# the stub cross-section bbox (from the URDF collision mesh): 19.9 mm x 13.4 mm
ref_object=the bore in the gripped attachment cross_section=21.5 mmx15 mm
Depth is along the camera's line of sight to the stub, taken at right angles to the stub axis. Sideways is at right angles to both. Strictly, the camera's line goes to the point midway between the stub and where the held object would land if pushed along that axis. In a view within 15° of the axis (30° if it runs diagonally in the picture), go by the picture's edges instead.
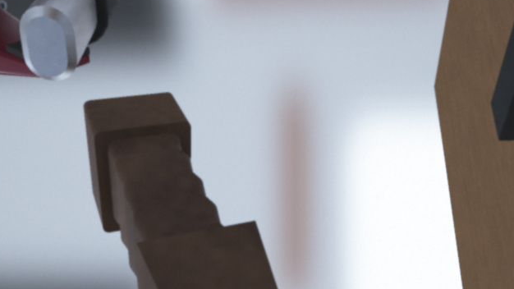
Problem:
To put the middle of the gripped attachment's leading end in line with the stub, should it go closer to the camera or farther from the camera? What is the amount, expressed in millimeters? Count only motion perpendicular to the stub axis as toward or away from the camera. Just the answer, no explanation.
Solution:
15.3 mm closer
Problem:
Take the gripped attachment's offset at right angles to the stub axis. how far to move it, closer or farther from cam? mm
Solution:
closer, 15.3 mm
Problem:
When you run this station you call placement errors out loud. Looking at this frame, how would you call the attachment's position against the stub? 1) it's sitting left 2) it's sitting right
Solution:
2
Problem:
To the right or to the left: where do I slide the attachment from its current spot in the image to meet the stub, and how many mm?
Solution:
To the left, 28.7 mm
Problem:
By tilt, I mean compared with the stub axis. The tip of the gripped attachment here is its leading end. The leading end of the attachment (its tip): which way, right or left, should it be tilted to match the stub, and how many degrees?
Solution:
Right, 17°
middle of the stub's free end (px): (47, 47)
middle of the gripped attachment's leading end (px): (131, 145)
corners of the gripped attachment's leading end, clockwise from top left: (82, 100), (172, 90), (174, 183), (92, 196)
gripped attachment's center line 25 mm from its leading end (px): (153, 196)
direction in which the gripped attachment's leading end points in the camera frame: [-0.37, -0.54, 0.76]
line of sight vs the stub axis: 26 deg
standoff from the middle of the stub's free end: 3.8 mm
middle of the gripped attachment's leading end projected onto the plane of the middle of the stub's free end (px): (133, 138)
